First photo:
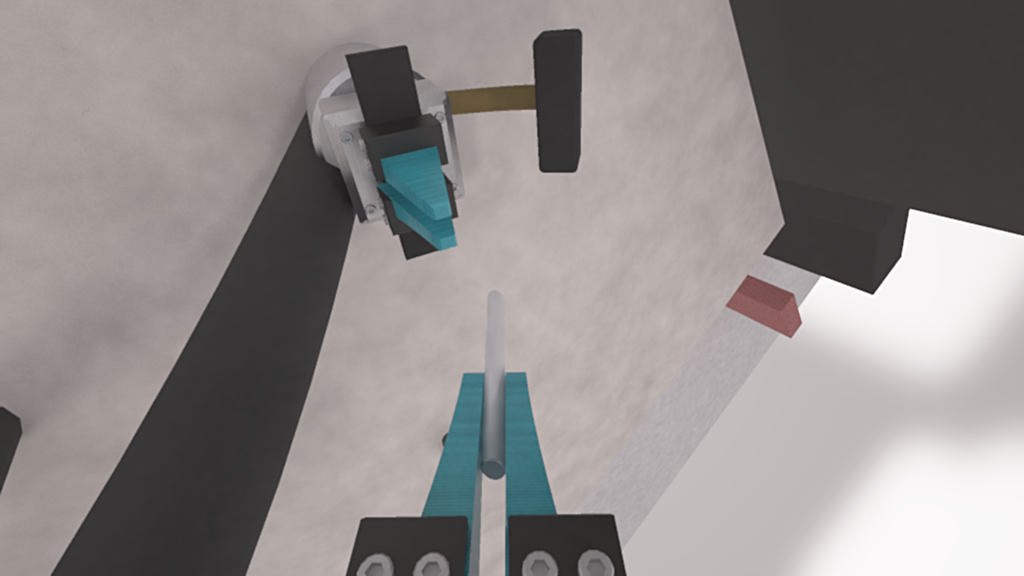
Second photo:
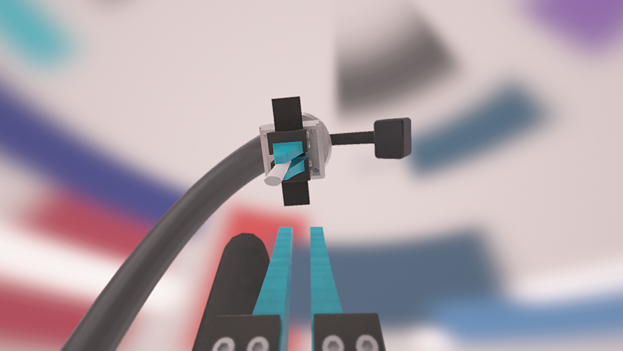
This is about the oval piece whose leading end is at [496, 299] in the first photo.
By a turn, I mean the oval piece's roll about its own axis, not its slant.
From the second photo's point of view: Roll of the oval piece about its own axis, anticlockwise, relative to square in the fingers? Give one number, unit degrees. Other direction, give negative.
-10

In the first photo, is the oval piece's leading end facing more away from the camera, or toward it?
Away
